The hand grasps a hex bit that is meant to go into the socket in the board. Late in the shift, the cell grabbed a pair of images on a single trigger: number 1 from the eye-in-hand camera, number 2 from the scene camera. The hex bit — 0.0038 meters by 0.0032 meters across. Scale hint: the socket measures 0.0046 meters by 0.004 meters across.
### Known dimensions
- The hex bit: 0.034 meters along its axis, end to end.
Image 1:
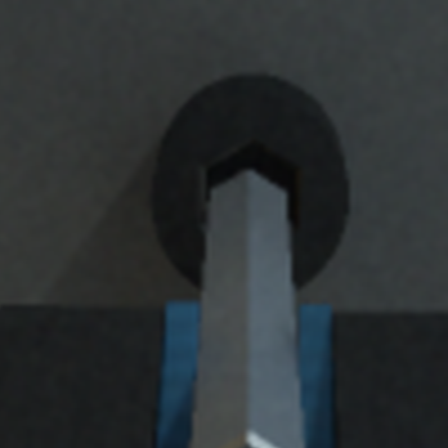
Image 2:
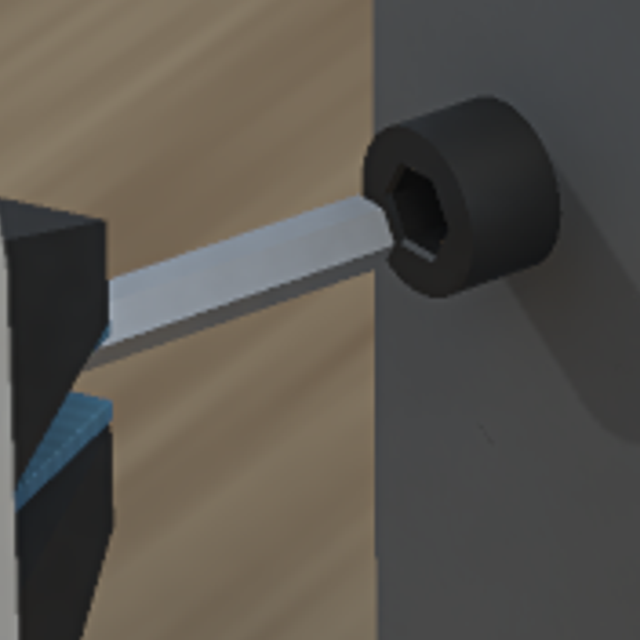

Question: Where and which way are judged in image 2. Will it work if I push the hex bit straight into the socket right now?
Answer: Yes. It's lined up and straight, so guide it straight in.
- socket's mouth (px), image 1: (250, 198)
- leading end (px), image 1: (247, 213)
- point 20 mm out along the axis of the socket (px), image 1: (246, 326)
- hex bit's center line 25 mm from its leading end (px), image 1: (246, 404)
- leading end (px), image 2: (373, 229)
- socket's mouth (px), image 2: (416, 212)
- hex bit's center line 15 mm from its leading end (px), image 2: (125, 315)
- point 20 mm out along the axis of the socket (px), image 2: (83, 328)
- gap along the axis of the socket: 3 mm
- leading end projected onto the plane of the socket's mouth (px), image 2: (417, 214)
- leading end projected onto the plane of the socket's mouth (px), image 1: (247, 199)
